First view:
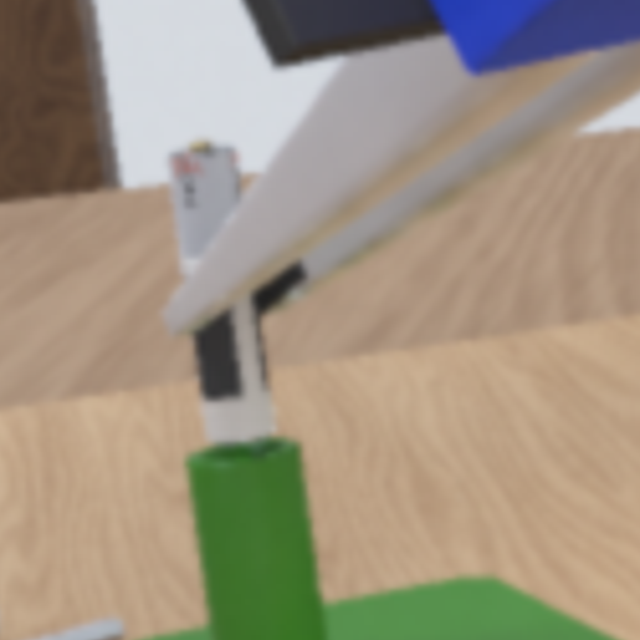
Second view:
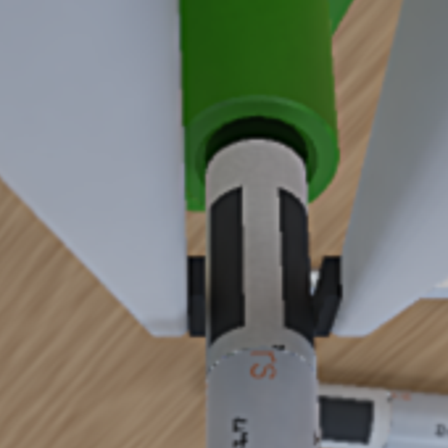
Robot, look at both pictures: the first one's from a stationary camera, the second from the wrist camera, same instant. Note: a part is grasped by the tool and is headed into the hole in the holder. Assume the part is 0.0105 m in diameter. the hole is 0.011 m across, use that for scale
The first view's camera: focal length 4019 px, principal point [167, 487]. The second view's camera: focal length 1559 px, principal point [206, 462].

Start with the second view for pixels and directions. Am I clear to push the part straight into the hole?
Yes. It's lined up and straight, so guide it straight in.
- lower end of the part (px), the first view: [241, 436]
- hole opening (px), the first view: [242, 449]
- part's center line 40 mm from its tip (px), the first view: [204, 176]
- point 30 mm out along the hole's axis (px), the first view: [214, 255]
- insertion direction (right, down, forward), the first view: [0.14, 0.97, 0.18]
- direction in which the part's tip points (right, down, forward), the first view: [0.14, 0.97, 0.18]
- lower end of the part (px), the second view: [255, 174]
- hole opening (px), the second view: [256, 162]
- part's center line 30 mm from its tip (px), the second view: [261, 398]
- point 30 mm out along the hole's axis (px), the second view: [262, 383]
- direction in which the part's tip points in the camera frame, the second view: [0.00, -0.81, 0.59]
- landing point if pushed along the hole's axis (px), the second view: [255, 161]
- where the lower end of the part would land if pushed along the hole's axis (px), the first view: [243, 449]
